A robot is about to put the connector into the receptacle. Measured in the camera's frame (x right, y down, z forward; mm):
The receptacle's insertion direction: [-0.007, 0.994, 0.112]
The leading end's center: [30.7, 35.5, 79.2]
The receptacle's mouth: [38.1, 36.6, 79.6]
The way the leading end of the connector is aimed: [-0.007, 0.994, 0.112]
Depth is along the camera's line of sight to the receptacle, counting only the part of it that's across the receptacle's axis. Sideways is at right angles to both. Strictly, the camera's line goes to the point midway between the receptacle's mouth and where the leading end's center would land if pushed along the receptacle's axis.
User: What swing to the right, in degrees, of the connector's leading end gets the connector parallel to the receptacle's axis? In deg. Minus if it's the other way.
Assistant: 0

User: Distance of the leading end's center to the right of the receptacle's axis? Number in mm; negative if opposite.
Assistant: -6.6

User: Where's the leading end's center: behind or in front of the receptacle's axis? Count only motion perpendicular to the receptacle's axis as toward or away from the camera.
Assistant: In front

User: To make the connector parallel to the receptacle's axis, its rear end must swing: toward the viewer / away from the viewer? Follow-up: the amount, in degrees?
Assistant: 0°
